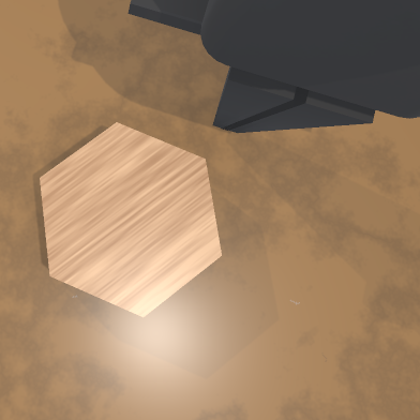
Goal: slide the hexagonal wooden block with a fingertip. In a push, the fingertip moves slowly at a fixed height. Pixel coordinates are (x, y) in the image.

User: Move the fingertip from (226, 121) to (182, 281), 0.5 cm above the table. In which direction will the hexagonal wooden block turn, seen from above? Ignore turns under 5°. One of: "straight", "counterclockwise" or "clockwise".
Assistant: clockwise
